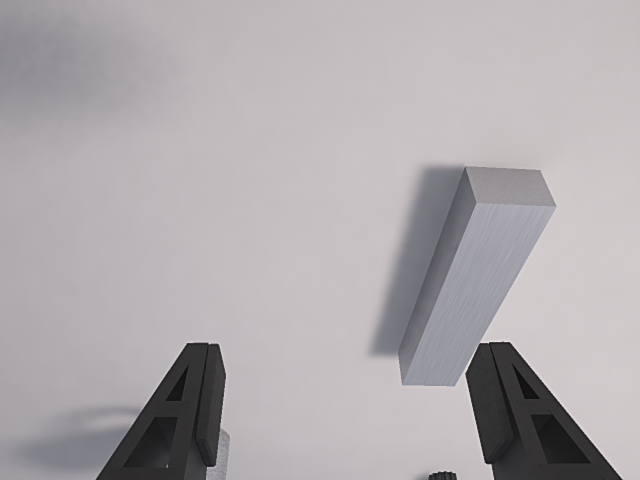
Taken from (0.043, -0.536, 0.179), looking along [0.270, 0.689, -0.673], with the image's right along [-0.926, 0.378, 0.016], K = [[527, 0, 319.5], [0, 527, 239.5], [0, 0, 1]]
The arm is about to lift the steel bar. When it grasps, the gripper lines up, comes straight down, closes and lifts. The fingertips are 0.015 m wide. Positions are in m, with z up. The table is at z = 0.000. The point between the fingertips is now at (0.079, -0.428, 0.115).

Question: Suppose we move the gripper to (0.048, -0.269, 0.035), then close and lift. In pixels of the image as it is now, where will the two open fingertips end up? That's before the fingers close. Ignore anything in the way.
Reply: (439, 350) and (550, 350)

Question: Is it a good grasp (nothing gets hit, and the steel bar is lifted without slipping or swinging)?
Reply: No.

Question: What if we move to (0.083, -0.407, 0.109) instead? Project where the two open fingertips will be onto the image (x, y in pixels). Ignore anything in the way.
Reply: (251, 378) and (466, 377)

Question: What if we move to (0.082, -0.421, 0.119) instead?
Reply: (225, 388) and (467, 387)

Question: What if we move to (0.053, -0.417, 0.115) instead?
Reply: (340, 359) and (585, 358)
